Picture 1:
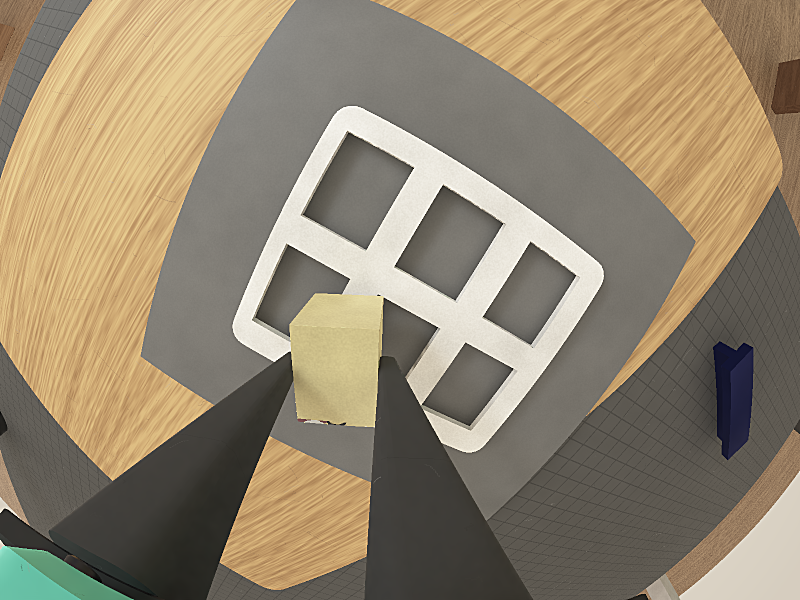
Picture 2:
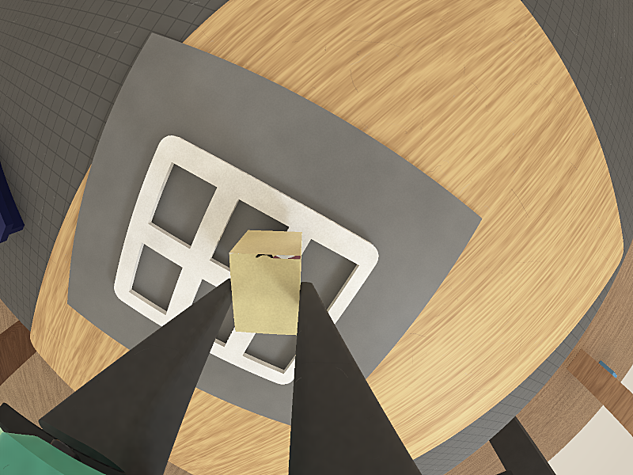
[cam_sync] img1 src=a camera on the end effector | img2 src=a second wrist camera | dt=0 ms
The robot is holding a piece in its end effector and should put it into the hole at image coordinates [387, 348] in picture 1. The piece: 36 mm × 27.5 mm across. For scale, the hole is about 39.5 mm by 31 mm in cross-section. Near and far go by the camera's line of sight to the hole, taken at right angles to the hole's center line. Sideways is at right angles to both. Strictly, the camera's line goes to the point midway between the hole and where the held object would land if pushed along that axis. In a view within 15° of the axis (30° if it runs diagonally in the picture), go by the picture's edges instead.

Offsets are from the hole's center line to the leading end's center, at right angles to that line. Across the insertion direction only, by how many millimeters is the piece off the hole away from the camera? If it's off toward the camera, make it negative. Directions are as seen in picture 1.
-6 mm
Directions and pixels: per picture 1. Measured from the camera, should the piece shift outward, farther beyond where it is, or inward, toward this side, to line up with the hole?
Outward
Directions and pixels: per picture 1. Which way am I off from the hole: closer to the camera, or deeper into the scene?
Closer to the camera.
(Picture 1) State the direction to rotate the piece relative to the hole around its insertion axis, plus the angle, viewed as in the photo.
clockwise, 27°
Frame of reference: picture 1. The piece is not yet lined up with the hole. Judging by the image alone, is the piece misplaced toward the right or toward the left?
Toward the left
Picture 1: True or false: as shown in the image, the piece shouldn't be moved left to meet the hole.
True
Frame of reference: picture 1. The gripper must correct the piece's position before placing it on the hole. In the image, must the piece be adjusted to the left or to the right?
To the right
